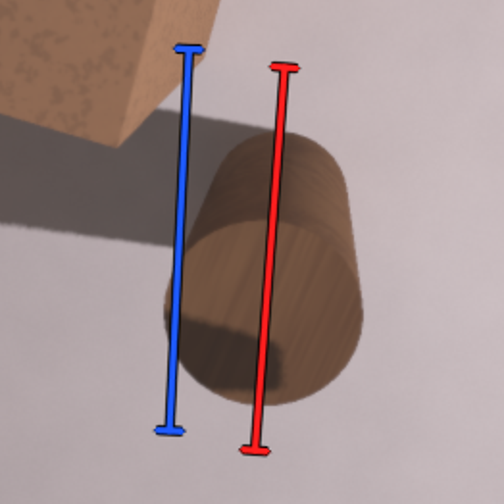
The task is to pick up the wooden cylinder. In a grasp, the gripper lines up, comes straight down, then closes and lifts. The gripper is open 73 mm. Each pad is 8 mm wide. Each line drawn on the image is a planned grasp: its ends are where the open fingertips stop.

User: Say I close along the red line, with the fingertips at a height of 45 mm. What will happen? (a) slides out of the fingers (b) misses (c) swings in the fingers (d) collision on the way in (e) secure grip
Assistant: e
